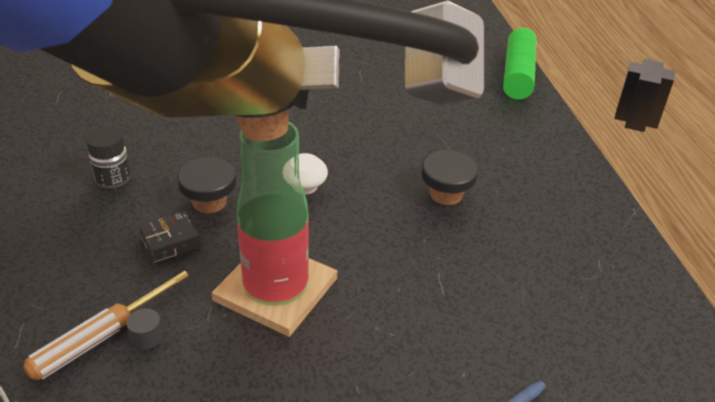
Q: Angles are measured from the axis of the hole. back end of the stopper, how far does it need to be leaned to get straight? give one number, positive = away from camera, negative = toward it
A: -9.8°

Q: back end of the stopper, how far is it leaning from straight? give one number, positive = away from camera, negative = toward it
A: +9.8°

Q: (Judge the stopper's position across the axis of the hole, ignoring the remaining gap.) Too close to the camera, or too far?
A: Too close.

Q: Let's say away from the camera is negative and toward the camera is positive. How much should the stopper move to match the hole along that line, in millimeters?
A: -4.3 mm

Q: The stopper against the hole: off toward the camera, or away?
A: toward the camera

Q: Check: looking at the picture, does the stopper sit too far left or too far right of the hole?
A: Too far left

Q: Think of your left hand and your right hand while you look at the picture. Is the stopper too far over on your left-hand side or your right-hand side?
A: It's too far over on the left-hand side.

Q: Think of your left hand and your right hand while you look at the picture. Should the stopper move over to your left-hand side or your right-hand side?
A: It should move over to the right-hand side.

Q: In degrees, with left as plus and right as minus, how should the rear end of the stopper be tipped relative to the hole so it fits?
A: -5.2°

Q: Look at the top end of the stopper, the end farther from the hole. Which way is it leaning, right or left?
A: Left

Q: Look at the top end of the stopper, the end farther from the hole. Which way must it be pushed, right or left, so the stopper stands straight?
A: Right
